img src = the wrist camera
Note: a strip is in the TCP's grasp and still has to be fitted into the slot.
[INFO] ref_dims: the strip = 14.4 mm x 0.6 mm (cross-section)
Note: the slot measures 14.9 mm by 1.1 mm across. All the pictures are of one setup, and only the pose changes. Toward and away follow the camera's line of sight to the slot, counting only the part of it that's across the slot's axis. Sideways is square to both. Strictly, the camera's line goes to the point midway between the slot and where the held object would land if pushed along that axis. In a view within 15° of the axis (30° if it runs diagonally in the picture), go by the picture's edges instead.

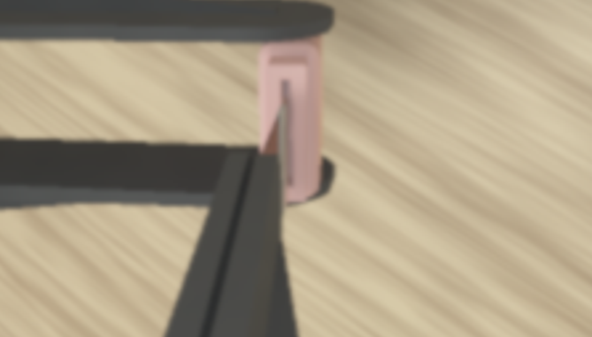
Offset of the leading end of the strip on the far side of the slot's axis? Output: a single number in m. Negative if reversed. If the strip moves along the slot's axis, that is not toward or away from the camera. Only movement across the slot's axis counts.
0.0020
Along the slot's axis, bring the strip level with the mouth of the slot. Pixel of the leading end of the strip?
(286, 148)
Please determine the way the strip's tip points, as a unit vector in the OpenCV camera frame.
[0.10, -0.35, 0.93]

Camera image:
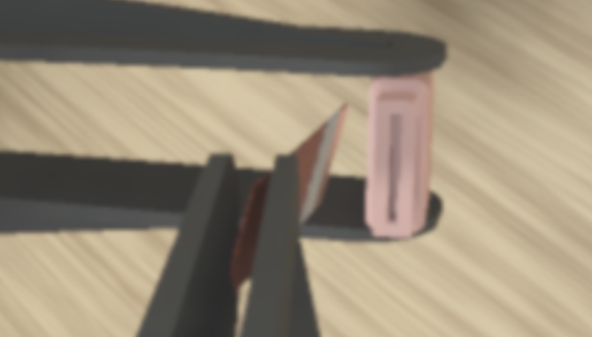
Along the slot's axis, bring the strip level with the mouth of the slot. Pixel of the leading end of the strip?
(333, 152)
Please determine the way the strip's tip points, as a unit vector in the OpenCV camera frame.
[0.30, -0.33, 0.90]

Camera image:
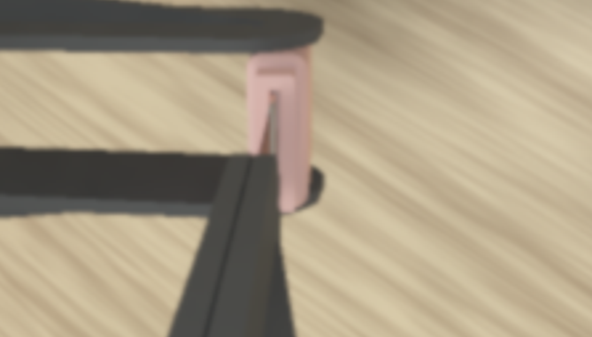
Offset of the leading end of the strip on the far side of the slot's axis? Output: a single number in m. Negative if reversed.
0.0000
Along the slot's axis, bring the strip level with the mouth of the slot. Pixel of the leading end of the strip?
(274, 145)
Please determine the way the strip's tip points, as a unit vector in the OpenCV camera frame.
[0.05, -0.37, 0.93]

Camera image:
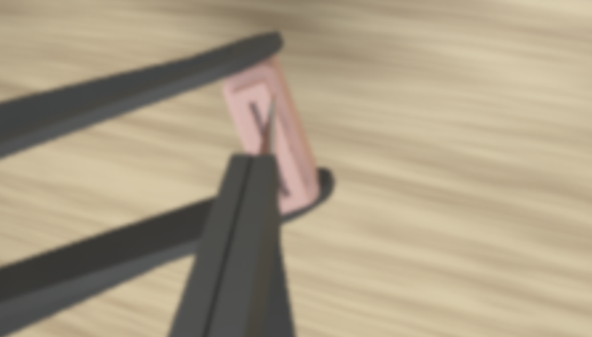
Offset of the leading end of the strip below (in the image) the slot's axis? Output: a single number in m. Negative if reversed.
-0.0034
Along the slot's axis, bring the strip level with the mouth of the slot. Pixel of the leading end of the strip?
(275, 127)
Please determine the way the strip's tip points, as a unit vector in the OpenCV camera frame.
[0.05, -0.37, 0.93]

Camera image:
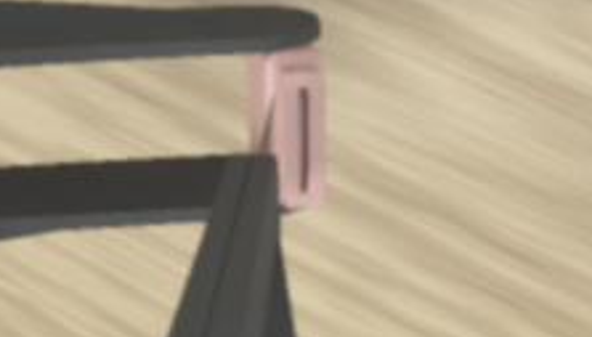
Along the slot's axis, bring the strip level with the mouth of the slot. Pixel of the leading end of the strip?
(274, 144)
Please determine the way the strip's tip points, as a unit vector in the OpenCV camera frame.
[0.05, -0.37, 0.93]

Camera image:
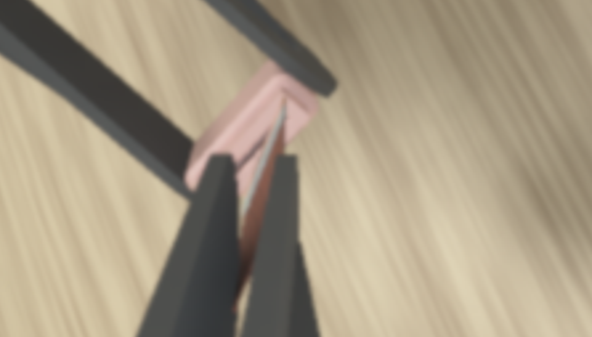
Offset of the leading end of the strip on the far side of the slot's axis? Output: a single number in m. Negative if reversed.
-0.0032
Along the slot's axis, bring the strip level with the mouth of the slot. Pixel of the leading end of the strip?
(266, 133)
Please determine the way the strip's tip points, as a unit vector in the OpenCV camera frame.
[0.00, -0.37, 0.93]

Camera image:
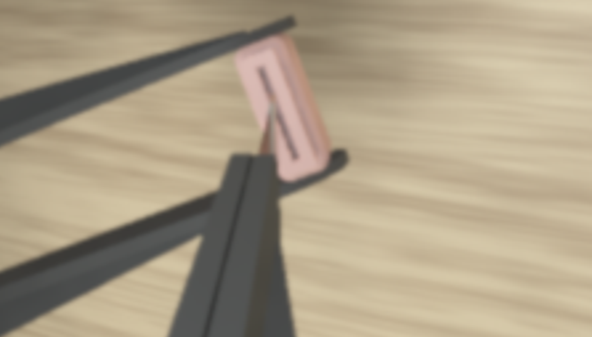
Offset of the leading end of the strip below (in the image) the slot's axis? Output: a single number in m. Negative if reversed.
0.0022
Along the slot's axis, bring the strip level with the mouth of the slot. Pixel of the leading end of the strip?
(284, 127)
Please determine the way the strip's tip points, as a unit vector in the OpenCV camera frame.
[0.05, -0.37, 0.93]

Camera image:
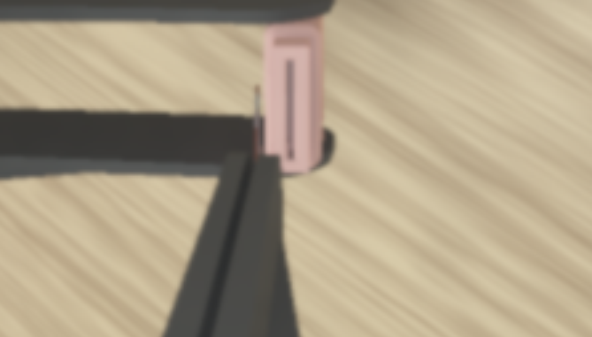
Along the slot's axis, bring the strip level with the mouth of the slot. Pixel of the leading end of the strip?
(264, 109)
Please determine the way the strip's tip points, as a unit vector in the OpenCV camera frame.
[-0.02, -0.42, 0.91]
